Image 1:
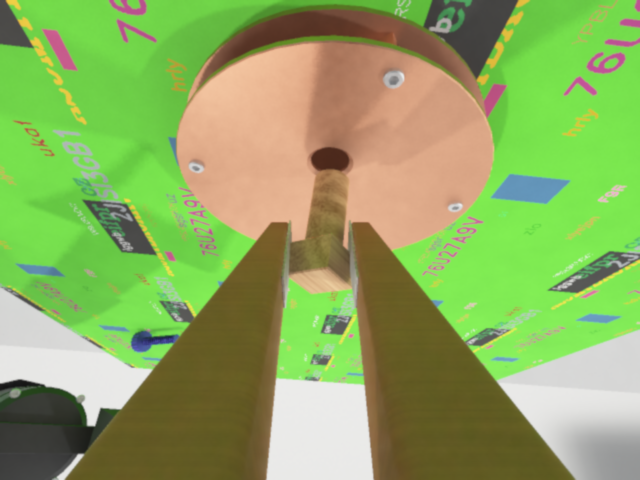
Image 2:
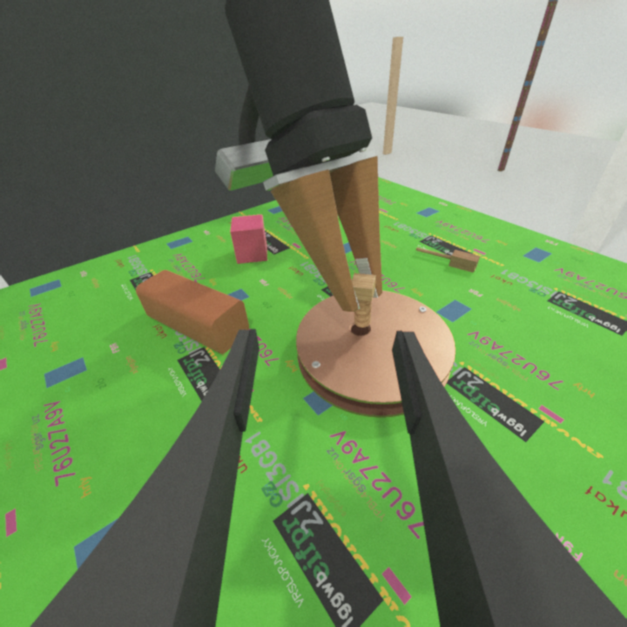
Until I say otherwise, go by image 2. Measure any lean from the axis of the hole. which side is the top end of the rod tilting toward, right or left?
left
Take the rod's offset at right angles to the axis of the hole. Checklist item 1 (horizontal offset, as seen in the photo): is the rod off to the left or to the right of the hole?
Right
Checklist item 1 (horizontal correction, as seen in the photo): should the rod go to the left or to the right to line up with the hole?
Left
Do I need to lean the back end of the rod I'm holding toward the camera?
No.
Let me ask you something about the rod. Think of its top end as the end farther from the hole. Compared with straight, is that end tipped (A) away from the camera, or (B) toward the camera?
B
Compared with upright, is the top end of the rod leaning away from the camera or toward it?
toward
